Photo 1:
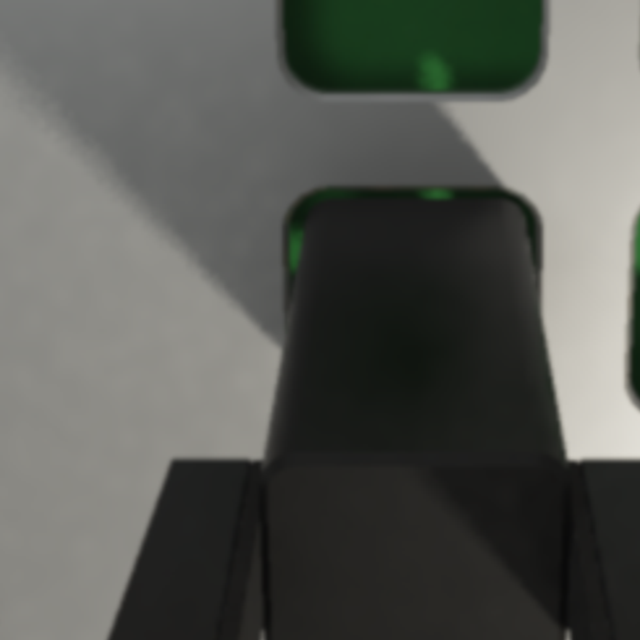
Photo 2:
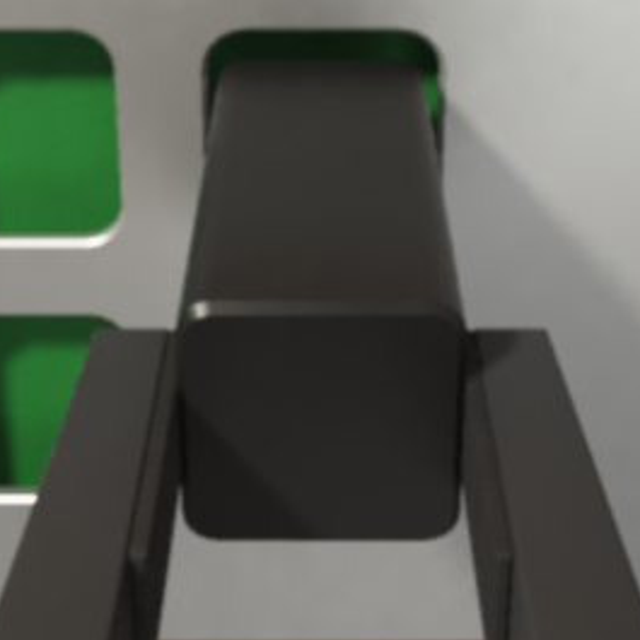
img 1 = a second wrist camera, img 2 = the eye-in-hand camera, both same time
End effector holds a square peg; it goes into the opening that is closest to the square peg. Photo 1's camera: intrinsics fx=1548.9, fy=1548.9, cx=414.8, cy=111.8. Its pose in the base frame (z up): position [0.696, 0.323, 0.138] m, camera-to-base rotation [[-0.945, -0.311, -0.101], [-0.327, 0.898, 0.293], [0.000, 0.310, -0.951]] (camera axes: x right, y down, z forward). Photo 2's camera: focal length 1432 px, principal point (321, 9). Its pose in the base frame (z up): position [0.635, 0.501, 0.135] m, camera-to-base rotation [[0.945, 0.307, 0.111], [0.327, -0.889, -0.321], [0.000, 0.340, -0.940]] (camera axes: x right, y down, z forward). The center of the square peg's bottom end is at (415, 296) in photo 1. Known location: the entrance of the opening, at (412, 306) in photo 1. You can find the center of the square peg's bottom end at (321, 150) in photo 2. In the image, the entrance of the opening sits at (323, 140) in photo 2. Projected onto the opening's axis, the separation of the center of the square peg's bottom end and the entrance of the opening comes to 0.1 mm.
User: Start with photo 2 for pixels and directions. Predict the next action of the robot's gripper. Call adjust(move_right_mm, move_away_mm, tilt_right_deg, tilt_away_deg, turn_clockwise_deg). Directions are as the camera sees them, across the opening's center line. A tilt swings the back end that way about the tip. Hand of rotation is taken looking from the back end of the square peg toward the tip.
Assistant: adjust(0.4, -1.6, 0, 0, 0)
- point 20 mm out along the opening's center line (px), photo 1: (412, 372)
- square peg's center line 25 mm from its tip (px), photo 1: (415, 380)
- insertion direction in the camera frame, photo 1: [0.00, -0.31, 0.95]
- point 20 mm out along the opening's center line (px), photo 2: (323, 201)
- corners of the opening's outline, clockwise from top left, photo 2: (205, 33), (441, 33), (435, 242), (211, 242)
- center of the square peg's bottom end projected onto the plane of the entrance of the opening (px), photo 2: (321, 149)
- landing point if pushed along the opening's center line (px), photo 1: (415, 296)
